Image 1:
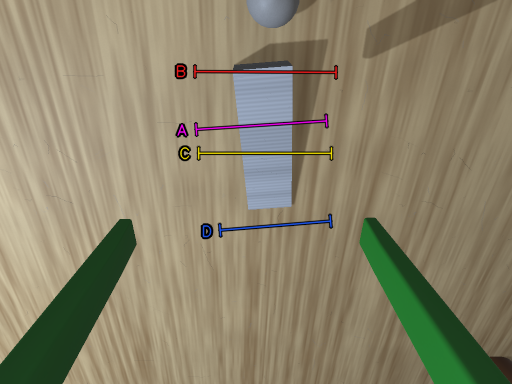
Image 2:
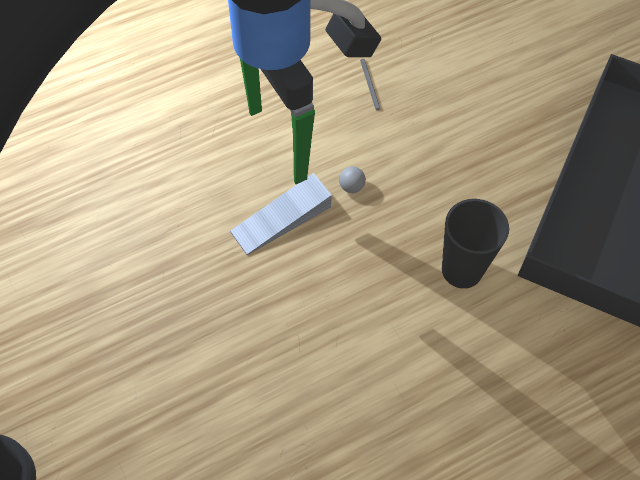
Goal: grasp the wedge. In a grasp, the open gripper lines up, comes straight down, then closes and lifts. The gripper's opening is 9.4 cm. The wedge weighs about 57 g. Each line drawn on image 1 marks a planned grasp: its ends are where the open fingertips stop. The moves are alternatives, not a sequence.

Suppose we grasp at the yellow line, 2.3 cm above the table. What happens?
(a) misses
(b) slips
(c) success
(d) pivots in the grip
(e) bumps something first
a

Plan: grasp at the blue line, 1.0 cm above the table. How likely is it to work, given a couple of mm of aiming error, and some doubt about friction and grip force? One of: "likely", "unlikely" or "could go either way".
unlikely
